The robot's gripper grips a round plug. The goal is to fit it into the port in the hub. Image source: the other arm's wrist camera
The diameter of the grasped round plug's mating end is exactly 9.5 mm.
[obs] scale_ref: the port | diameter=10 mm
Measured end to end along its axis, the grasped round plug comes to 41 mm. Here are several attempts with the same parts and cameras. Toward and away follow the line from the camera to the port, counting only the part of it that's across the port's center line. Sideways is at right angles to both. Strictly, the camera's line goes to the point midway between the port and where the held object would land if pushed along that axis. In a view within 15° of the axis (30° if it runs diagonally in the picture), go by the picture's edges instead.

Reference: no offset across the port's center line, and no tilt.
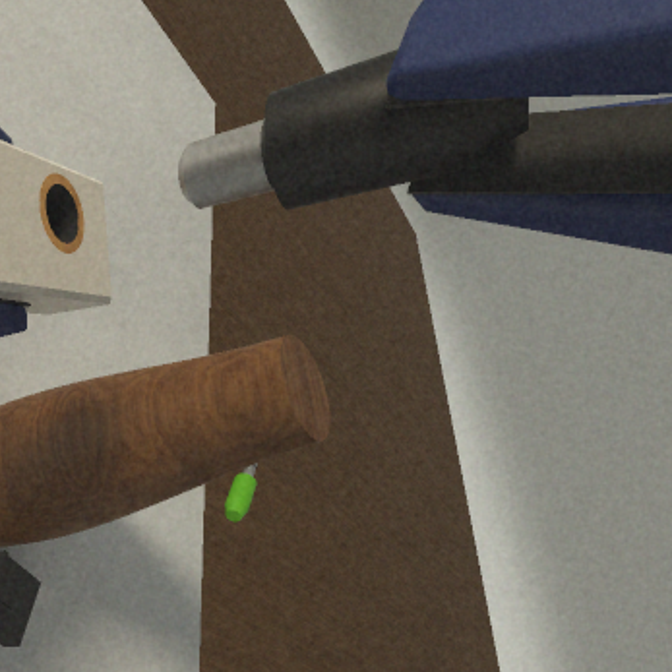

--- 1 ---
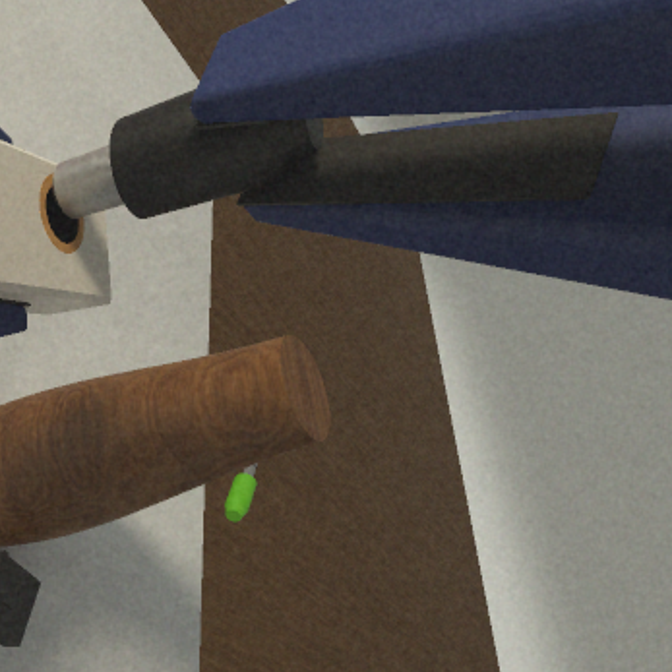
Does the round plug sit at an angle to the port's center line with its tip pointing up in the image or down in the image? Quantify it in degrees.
Down, 1°
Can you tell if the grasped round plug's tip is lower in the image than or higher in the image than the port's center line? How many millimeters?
Higher, 3.3 mm

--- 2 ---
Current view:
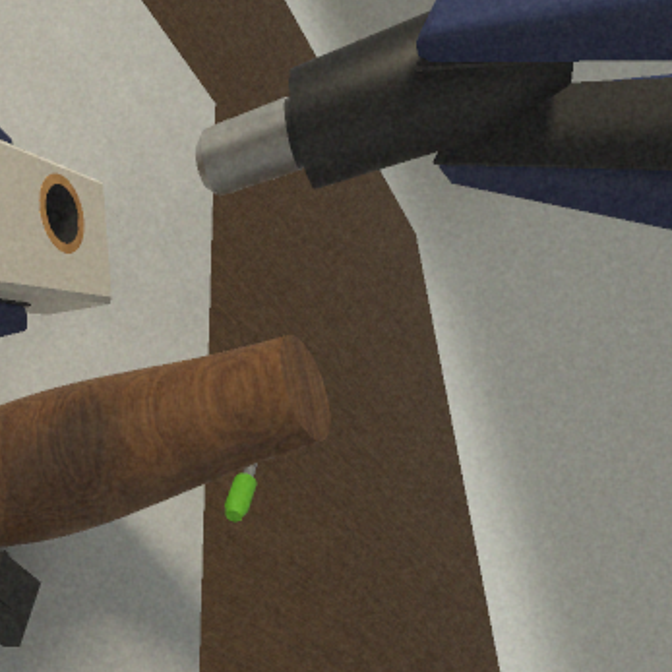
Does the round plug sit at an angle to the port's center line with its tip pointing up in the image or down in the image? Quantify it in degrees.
Down, 3°
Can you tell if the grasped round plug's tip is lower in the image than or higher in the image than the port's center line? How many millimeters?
Higher, 1.1 mm

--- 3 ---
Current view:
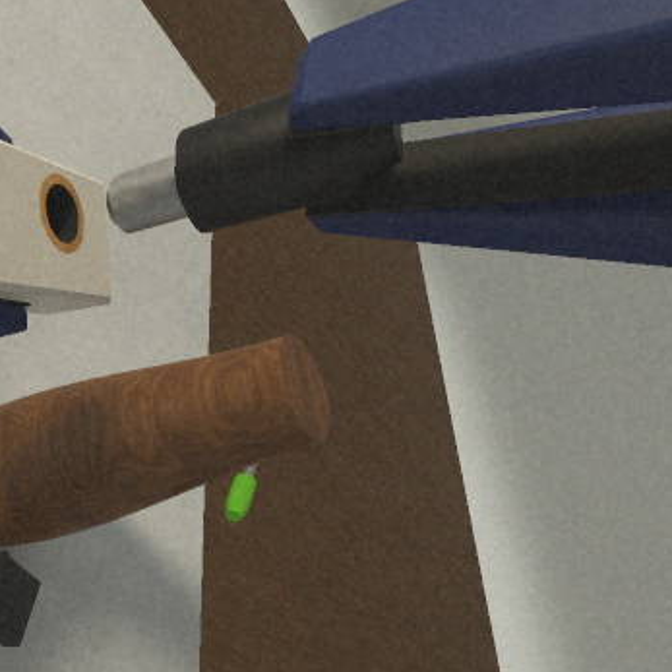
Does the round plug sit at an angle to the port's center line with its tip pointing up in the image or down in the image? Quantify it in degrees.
Down, 2°
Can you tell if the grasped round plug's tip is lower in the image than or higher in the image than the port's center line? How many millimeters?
Lower, 1.2 mm

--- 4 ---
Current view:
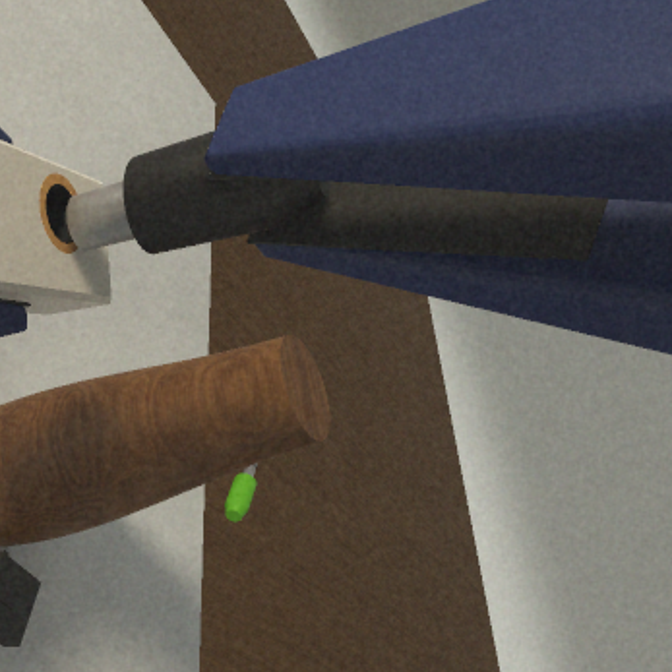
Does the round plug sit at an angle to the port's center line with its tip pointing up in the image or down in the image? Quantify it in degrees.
0°
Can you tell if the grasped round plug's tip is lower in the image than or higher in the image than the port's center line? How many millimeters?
Lower, 2.3 mm

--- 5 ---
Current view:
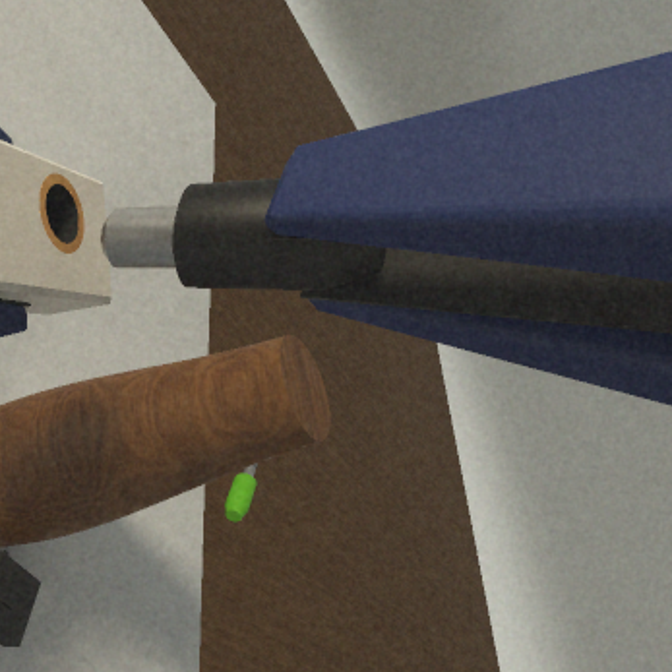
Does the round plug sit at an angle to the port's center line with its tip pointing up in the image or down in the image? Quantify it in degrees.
Up, 11°
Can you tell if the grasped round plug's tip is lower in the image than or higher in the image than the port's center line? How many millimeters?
Lower, 5.8 mm

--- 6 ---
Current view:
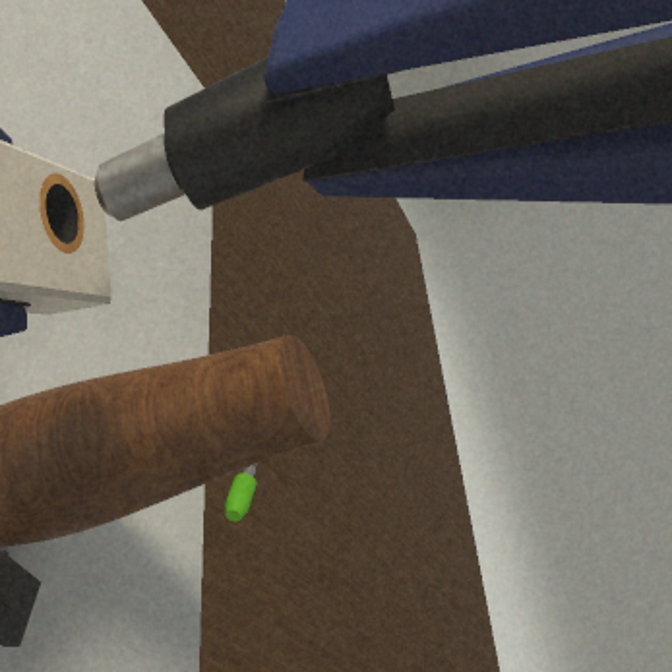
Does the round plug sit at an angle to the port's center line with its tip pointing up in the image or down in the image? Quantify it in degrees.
Down, 7°
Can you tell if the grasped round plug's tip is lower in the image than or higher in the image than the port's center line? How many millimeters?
Higher, 0.9 mm

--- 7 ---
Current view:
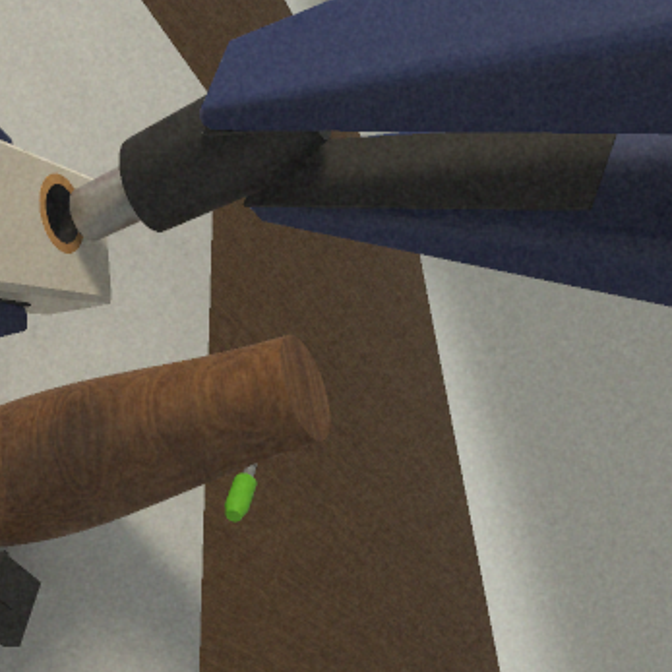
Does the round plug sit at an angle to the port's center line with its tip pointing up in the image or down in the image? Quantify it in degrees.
Down, 9°
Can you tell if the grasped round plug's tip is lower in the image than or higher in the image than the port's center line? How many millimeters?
Lower, 1.4 mm
